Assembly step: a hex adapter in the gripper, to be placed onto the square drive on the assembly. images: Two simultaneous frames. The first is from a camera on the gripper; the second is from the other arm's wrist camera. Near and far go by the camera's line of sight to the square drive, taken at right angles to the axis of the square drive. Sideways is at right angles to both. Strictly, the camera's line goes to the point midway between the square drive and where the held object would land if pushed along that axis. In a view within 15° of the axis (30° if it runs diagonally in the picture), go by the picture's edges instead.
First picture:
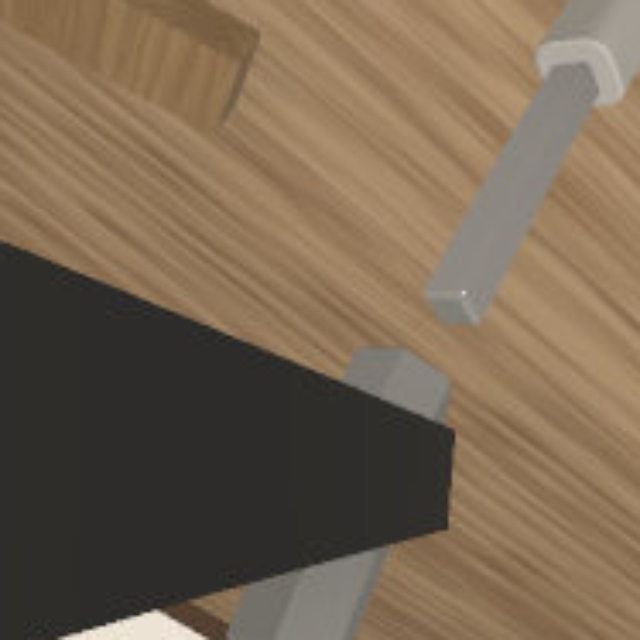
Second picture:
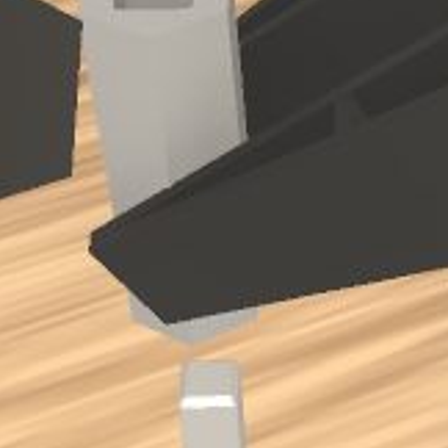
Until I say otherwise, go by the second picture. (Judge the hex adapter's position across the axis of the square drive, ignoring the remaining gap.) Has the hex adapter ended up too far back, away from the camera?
Yes
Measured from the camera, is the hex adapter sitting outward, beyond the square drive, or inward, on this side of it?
Outward
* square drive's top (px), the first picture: (450, 311)
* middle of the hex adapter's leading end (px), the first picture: (404, 377)
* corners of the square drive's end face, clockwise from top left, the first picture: (424, 298), (458, 297), (475, 324), (442, 325)
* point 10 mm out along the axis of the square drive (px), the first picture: (420, 372)
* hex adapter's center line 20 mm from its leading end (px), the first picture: (342, 514)
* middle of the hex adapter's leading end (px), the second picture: (197, 295)
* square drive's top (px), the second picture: (208, 379)
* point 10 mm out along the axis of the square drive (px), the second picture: (202, 316)
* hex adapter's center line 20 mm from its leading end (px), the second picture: (177, 151)
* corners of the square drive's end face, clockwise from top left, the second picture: (185, 360), (234, 359), (232, 398), (182, 398)
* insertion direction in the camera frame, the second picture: [-0.02, 0.69, 0.72]
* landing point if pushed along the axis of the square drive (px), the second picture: (203, 360)
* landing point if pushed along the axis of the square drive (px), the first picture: (435, 315)
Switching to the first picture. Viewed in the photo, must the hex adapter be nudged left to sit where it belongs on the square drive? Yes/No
No
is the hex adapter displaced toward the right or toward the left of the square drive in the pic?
toward the left
